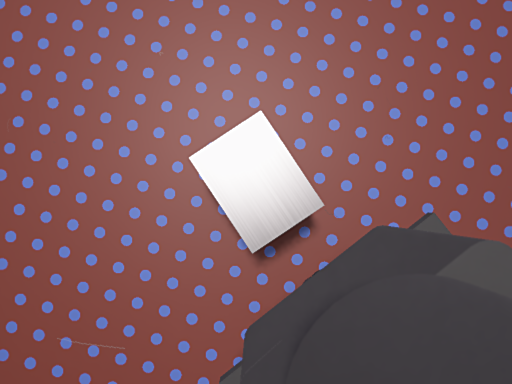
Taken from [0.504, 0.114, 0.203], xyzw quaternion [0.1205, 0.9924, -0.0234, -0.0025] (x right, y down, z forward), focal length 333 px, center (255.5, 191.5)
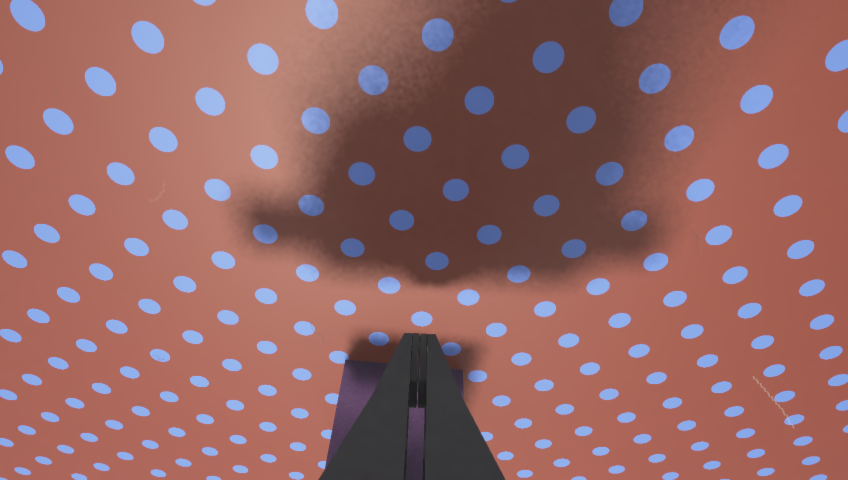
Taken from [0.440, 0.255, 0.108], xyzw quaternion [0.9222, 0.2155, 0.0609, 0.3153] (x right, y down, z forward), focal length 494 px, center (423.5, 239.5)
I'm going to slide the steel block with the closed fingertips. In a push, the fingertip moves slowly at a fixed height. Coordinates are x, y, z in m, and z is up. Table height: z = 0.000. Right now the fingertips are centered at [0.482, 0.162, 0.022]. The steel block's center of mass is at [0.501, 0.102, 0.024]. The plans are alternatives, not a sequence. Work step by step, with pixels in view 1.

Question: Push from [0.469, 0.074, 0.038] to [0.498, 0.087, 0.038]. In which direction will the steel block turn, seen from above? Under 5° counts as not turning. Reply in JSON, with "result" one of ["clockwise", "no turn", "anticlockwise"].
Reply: Center of mass: [256, 184]
Path: [305, 113] to [254, 151]
Looking along the push, its line passes 0.013 m right of the center of mass.
Pushing on the right turns it counterclockwise.
Answer: {"result": "anticlockwise"}

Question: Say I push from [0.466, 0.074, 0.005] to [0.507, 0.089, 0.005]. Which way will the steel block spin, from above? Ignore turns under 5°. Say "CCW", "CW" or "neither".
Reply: Center of mass: [256, 184]
Path: [301, 127] to [241, 167]
Looking along the push, its line passes 0.015 m right of the center of mass.
Pushing on the right turns it counterclockwise.
Answer: CCW

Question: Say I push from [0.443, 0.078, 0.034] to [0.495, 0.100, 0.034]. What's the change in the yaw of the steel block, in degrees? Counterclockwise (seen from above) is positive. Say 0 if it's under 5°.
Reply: Center of mass: [256, 184]
Path: [354, 110] to [266, 176]
The line of the push goes through the center of mass.
That leaves almost no lever to turn it.
Answer: 0

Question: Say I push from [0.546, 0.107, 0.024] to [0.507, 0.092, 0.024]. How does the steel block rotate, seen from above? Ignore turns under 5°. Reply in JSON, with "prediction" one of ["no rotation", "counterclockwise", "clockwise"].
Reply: Center of mass: [256, 184]
Path: [176, 212] to [241, 169]
Looking along the push, its line passes 0.011 m left of the center of mass.
Pushing on the left turns it clockwise.
Answer: {"prediction": "clockwise"}

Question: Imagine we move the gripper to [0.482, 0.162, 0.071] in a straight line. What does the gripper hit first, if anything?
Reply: Path of the gripper's tip: [317, 284] to [340, 313]
Height above the table: 0.022 m to 0.071 m
Nothing is in the way.
Answer: Nothing
